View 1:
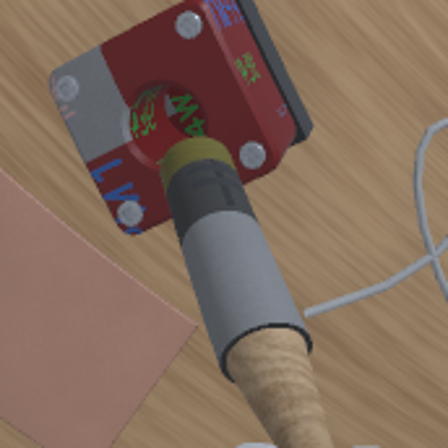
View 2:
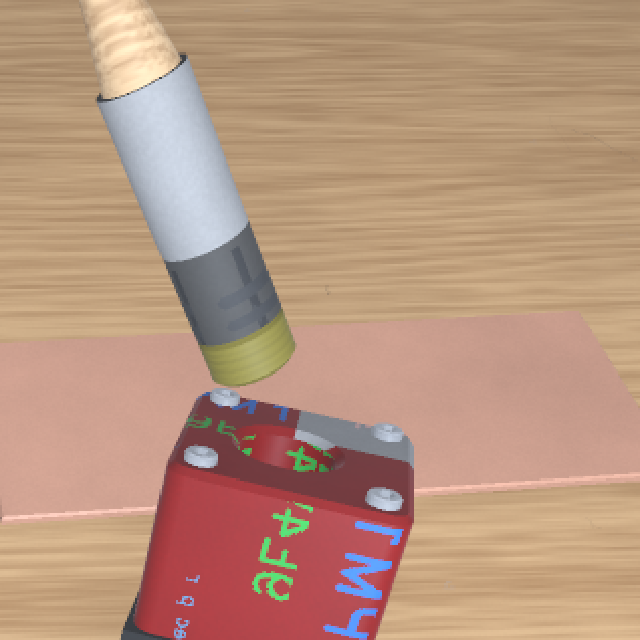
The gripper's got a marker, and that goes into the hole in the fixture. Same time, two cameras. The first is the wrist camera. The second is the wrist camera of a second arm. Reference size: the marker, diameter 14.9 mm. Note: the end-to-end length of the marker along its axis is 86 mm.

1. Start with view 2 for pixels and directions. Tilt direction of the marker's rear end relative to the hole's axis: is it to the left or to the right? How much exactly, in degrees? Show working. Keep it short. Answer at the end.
Leading end at (255,365)
50 mm back along its center line: (143,84)
If it were straight, that would be at (330,49)
The difference has a component of 171.9 px to the left
At about 6.62 px/mm, that's 171.9 / 6.62 = 26.0 mm
Its rear end leans asin(26.0 / 50) = 31° that way, so its leading end points to the right
Final answer: 31 degrees left
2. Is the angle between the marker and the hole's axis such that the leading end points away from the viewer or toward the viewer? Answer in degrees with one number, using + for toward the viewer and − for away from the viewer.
-12
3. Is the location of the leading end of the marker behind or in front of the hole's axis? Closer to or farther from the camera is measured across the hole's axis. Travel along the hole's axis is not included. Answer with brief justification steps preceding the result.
View 2: leading end at (255,365), hole at (288,447)
View 1: leading end at (195,165), hole at (164,126)
Let g be the gap along the axis, d the offset away from view 2's camera, and s the offset to the right in view 2
s ≈ -9.2 mm
In view 2 it looks 12.3 mm out along the axis: 0.94 g + 0.35 d + 0.01 s = 12.3
In view 1 it looks -1.0 mm out along the axis: 0.34 g + 0.94 d - 0.09 s = -1.0
Solving: g = 16.1 mm, d = -7.8 mm
Final answer: in front
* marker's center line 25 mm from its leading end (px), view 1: (223,246)
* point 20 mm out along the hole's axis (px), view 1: (136,144)
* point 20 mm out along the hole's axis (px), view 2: (316,341)
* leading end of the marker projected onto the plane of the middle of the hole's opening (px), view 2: (234,451)
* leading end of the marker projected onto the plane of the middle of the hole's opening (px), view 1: (212,148)
